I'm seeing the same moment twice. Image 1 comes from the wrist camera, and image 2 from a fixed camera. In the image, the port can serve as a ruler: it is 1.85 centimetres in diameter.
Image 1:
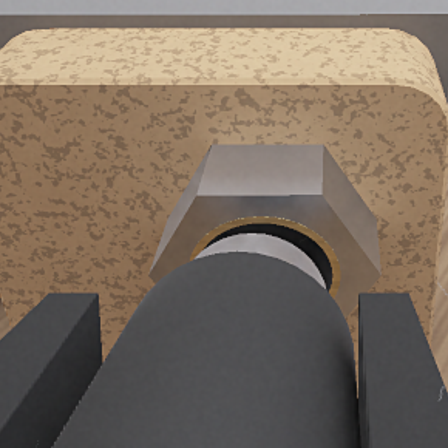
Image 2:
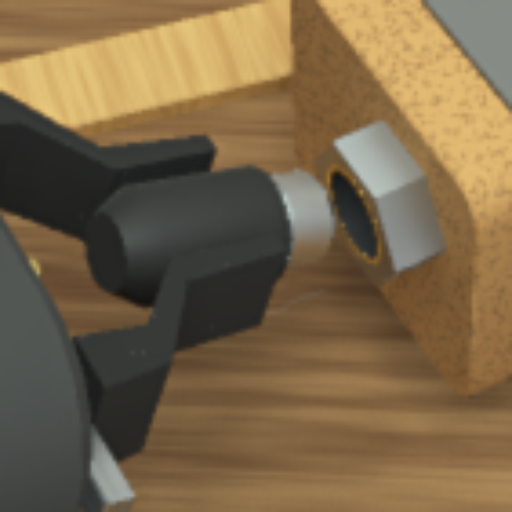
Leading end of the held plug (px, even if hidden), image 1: (255, 296)
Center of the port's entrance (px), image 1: (264, 275)
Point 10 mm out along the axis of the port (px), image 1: (256, 337)
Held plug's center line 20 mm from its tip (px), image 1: (229, 402)
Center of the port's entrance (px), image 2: (354, 214)
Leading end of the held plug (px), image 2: (316, 214)
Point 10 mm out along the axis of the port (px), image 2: (309, 234)
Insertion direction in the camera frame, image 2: [0.90, -0.35, 0.26]
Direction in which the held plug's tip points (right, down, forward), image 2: [0.86, -0.08, 0.50]
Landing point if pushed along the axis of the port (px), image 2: (353, 197)
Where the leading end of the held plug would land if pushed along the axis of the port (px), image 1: (262, 246)
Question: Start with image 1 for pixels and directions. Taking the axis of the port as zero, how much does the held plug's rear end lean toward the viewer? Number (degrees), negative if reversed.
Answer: 21
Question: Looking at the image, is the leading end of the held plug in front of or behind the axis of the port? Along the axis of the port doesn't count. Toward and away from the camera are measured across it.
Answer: In front
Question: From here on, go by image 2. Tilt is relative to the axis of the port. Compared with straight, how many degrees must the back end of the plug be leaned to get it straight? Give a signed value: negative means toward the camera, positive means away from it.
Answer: +18°
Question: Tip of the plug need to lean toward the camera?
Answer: Yes
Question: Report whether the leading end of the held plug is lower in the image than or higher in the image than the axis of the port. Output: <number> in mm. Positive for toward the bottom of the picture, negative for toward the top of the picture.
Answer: -3.0
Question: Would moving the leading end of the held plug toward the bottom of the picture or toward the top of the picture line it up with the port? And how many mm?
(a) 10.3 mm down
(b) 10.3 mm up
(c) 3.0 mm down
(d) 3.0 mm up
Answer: c
